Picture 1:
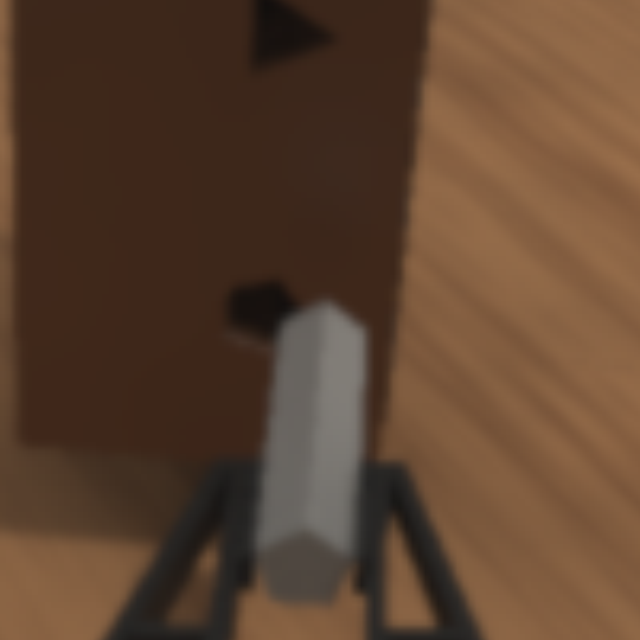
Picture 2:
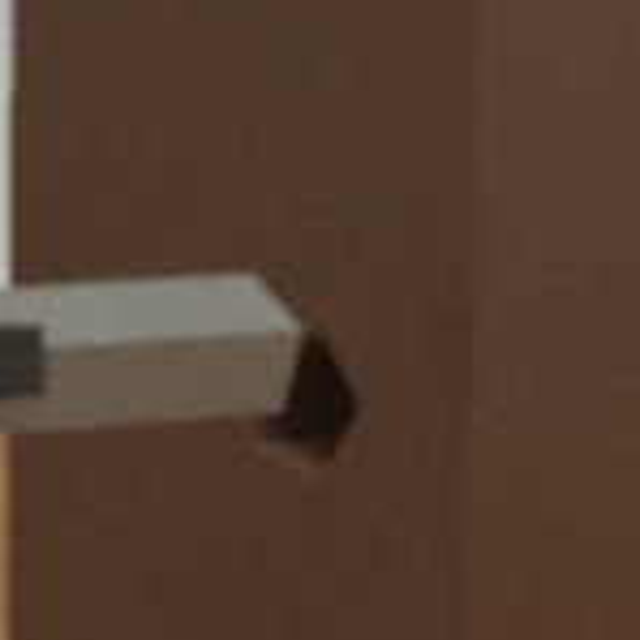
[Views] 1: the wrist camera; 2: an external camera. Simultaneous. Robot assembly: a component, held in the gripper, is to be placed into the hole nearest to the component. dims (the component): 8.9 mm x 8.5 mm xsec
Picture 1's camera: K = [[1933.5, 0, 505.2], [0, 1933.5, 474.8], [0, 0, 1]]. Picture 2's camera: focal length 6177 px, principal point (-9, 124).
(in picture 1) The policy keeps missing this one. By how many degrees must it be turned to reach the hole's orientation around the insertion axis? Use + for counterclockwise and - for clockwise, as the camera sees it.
-18°
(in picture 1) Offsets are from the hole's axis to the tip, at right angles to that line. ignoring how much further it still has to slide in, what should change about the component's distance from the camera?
make it farther
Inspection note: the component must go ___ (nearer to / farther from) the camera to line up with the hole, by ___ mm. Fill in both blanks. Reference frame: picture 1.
Farther from, 4.9 mm
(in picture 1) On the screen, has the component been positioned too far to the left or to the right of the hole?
It has been positioned too far to the right.
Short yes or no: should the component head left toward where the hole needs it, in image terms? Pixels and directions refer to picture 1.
Yes
